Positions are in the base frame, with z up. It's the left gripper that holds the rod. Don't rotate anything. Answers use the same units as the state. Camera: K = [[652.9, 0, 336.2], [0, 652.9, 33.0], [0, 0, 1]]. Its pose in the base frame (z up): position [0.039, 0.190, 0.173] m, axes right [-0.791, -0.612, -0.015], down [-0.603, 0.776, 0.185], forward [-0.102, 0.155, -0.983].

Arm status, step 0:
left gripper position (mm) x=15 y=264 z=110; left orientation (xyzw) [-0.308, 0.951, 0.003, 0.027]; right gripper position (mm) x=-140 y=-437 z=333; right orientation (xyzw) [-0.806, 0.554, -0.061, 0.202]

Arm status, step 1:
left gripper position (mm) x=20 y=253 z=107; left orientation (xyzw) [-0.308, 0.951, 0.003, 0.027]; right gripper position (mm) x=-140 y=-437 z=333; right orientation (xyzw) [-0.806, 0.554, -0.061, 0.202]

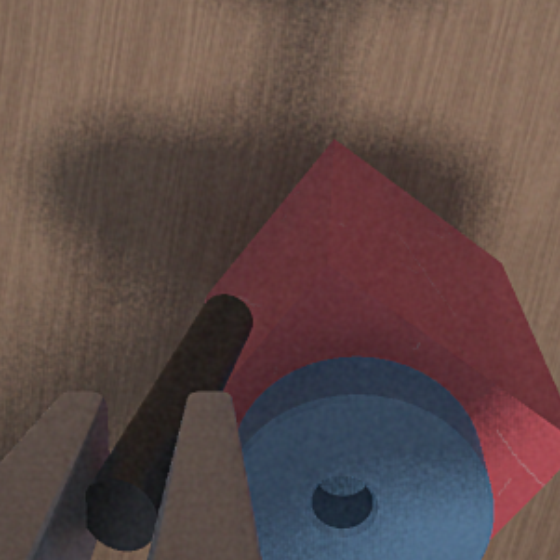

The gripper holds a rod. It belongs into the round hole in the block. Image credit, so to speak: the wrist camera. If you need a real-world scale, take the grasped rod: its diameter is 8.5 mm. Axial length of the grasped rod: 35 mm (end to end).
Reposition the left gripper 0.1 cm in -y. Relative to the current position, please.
x=0 y=-1 z=0
